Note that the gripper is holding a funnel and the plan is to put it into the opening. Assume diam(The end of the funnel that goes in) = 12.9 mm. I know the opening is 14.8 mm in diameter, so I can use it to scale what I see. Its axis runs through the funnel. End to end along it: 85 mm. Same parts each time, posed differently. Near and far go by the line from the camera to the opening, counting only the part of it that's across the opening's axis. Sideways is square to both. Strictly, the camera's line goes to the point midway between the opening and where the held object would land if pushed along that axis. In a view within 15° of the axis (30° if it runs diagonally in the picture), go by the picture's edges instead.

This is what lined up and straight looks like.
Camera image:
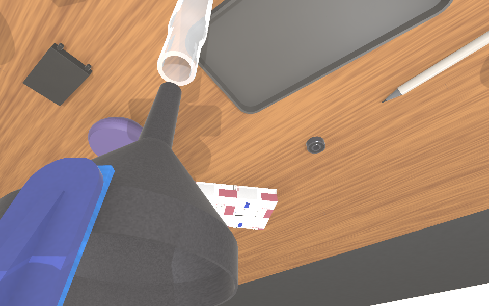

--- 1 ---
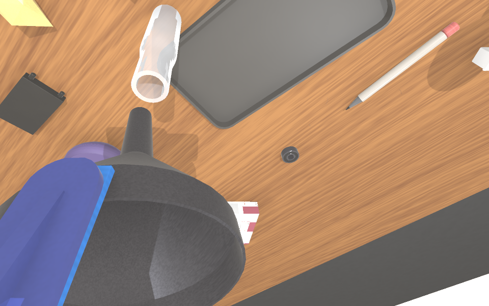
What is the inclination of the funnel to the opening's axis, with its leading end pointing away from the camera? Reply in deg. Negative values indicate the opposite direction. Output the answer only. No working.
7.3
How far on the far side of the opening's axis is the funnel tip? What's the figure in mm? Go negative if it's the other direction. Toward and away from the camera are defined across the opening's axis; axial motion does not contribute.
2.5
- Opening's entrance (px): (150, 87)
